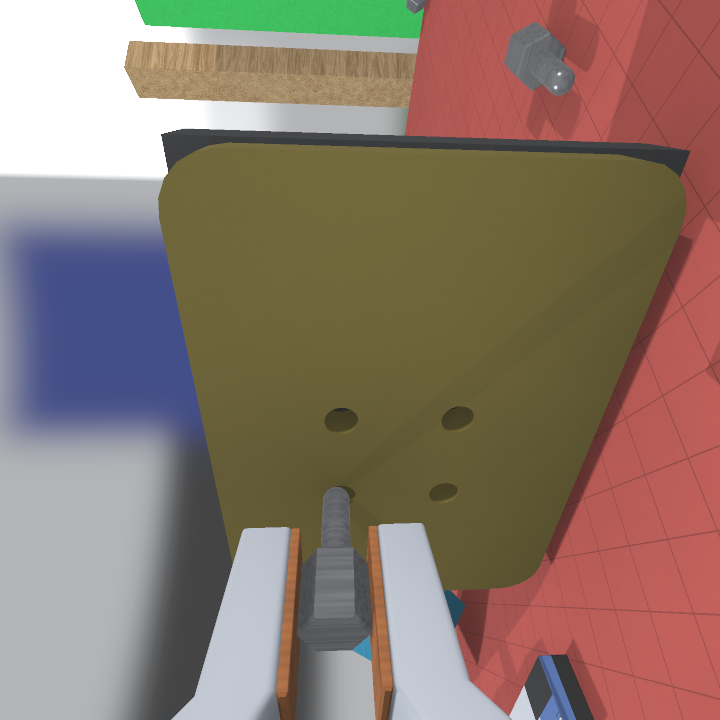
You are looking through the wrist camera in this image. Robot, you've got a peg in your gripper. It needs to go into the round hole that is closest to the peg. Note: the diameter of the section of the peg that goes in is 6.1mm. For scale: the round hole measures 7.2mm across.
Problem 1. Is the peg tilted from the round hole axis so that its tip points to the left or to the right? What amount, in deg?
1 degree right
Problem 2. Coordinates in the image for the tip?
[336, 490]
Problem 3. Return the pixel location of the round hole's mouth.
[340, 496]
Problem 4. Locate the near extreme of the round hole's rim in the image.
[340, 485]
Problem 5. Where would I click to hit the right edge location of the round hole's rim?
[355, 495]
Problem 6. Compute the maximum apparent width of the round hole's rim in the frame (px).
30
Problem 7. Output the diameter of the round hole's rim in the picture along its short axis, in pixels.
20
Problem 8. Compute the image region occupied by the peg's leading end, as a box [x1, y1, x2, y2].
[330, 486, 342, 494]
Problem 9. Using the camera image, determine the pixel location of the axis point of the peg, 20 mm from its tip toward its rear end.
[335, 570]
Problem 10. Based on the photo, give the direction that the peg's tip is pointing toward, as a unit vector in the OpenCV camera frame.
[-0.04, -0.53, 0.85]
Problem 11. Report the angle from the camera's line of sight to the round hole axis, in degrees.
50
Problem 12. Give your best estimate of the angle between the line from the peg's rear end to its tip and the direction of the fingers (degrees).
1
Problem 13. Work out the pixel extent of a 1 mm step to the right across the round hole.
4.2
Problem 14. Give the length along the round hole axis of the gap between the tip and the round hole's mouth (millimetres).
0.2
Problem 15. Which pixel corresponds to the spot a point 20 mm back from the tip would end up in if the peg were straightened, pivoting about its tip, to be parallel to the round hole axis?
[337, 570]
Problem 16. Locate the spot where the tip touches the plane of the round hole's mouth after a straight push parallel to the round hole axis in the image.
[336, 490]
